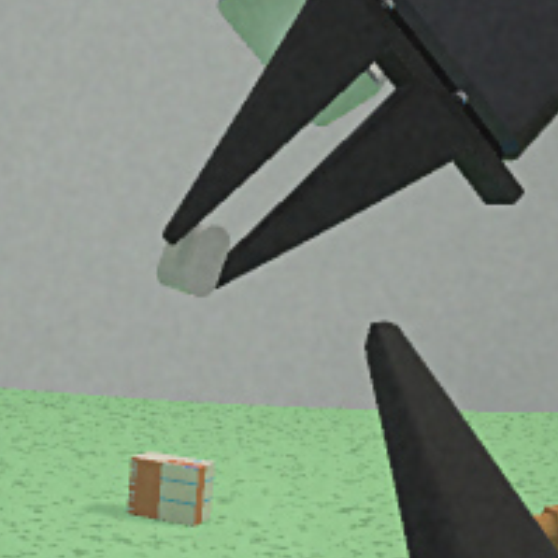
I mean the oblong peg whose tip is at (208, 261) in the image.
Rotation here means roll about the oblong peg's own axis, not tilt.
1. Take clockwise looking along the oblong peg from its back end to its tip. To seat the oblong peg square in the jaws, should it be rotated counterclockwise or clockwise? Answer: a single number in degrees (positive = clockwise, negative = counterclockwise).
-29

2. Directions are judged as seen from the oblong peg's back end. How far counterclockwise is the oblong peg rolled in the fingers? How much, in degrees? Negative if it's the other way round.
-29
